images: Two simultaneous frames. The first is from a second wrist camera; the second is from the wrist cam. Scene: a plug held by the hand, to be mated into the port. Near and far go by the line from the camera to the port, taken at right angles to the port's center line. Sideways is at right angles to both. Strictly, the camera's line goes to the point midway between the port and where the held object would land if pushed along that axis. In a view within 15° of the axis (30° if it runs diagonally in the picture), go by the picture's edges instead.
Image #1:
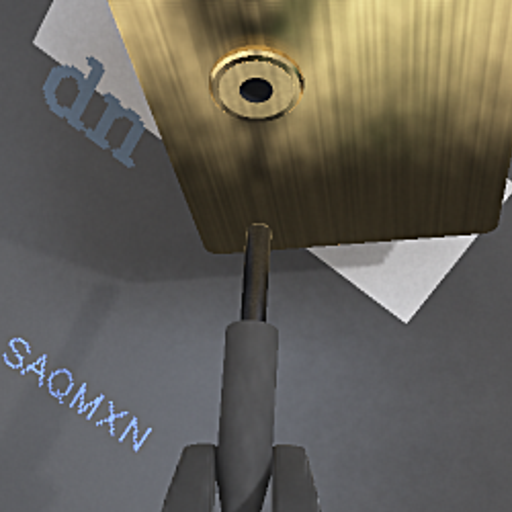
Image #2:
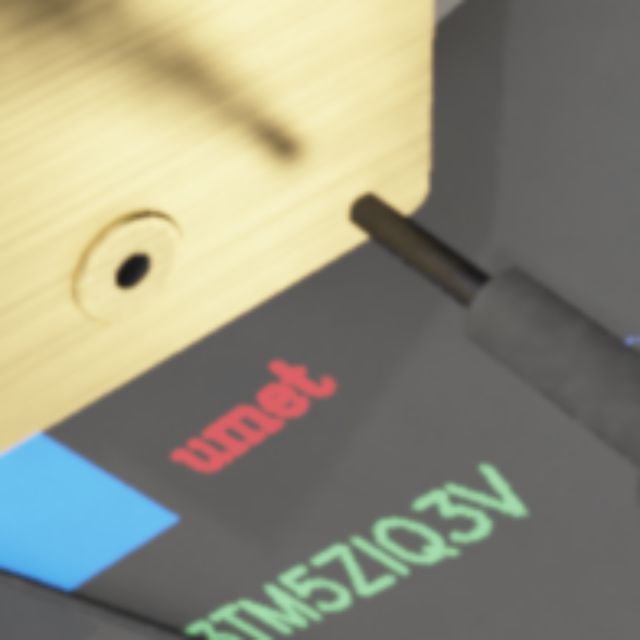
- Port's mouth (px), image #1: (256, 90)
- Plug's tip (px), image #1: (259, 227)
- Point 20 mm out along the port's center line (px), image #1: (253, 219)
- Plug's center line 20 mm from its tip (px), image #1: (251, 343)
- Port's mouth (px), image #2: (132, 270)
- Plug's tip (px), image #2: (358, 205)
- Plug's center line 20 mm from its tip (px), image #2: (510, 315)
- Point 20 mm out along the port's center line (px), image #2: (262, 393)
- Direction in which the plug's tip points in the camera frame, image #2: [-0.60, -0.51, 0.62]
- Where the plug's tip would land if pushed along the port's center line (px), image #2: (331, 185)
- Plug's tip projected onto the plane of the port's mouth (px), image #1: (259, 206)
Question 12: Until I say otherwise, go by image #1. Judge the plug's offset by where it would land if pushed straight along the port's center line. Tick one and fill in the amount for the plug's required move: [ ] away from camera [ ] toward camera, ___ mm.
Toward camera, 24.9 mm
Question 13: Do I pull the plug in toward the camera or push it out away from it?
Pull it in toward the camera, 24.9 mm.
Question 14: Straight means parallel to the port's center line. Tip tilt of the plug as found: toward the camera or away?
As found, the tip is tilted 3.8° toward the camera.
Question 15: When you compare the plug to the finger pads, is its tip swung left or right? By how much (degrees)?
2.4 deg right
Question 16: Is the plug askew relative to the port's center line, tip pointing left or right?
Right
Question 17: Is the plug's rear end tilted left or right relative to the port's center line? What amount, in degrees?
2.3 deg left
